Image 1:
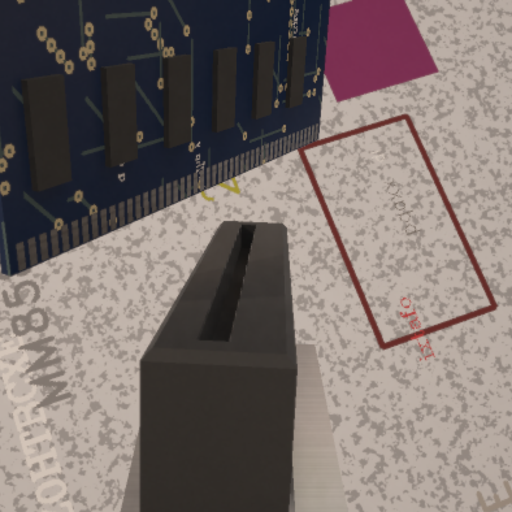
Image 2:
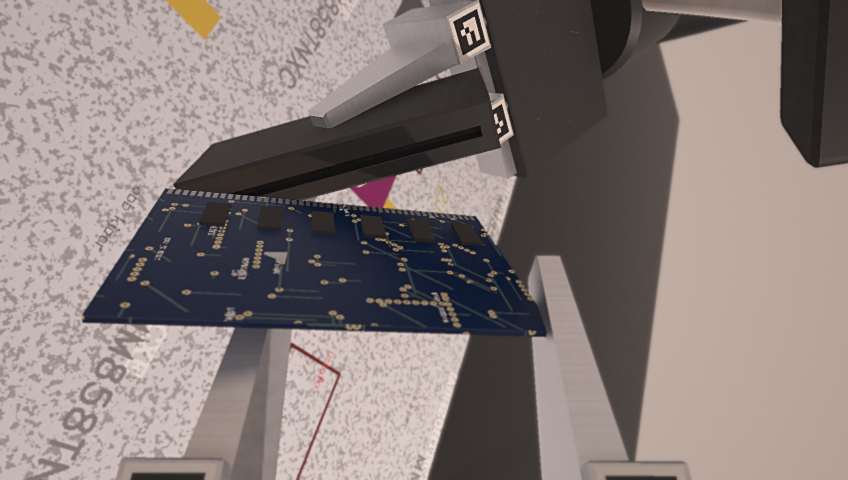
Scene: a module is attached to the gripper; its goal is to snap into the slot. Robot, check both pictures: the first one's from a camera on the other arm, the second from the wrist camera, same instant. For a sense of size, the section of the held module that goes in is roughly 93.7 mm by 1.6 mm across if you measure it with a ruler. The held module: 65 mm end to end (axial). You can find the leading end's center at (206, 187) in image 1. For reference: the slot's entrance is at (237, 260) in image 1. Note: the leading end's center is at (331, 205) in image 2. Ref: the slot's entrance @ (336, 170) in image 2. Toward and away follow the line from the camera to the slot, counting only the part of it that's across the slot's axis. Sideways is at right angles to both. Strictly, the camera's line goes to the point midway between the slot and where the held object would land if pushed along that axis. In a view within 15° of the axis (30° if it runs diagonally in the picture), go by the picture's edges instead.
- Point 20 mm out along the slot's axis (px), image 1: (241, 146)
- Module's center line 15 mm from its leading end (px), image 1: (207, 101)
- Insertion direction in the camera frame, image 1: [-0.04, 0.96, 0.26]
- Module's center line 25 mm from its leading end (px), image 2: (335, 240)
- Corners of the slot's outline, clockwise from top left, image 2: (200, 201), (477, 126), (480, 136), (205, 210)
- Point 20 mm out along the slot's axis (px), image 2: (326, 197)
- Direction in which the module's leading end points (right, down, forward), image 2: [-0.20, -0.44, 0.88]
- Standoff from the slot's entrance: 13 mm
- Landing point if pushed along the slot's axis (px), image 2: (337, 188)
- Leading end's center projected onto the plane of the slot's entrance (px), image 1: (205, 257)
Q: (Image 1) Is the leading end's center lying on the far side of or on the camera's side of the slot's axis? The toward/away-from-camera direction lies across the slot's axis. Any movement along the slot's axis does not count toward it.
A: Far side
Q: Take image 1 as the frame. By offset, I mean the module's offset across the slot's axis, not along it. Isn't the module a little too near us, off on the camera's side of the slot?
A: No
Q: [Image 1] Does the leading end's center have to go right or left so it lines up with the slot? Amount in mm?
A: 6 mm right
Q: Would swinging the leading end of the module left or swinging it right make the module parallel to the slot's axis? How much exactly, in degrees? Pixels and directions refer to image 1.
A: 0 degrees
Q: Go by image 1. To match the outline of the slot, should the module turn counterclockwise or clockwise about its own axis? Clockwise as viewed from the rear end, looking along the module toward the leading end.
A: Counterclockwise
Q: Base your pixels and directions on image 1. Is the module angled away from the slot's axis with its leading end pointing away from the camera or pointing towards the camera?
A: Away
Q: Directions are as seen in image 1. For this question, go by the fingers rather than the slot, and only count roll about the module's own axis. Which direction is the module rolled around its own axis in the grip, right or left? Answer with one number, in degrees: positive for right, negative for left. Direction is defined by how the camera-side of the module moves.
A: -9
